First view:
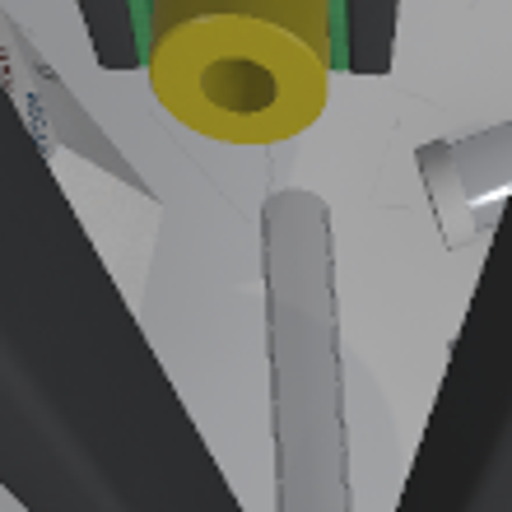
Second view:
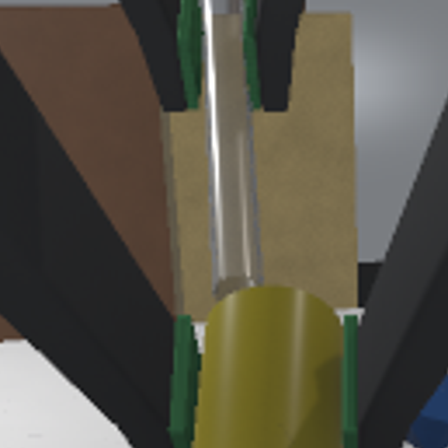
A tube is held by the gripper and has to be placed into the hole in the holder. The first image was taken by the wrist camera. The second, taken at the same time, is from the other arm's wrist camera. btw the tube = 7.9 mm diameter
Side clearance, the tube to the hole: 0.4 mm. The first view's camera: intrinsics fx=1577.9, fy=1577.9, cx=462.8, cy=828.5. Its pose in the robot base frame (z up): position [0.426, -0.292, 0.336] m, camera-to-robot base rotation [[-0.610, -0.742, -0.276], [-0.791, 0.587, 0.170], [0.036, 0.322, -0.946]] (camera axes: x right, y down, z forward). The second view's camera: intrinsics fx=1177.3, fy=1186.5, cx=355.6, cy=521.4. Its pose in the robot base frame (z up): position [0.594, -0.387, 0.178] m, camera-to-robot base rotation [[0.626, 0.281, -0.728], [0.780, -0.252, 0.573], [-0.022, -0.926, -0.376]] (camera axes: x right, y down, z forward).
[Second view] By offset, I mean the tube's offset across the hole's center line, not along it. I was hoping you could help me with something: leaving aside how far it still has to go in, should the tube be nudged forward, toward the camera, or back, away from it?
forward

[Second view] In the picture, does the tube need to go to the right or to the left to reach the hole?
It needs to go to the right.

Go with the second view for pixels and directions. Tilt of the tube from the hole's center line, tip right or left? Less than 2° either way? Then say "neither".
right

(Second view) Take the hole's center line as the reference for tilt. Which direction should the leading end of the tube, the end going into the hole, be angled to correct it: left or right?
left
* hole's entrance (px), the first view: (238, 85)
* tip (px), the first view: (295, 212)
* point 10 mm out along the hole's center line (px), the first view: (234, 160)
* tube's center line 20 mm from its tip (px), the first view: (305, 366)
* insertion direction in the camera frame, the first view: [0.01, -0.96, 0.27]
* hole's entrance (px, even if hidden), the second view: (275, 333)
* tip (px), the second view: (238, 293)
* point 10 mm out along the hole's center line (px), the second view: (277, 283)
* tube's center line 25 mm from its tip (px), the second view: (232, 182)
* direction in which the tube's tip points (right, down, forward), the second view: [0.09, 0.83, -0.55]
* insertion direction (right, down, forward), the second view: [0.00, 0.84, -0.55]
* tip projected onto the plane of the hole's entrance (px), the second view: (233, 356)
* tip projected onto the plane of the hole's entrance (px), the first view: (299, 118)
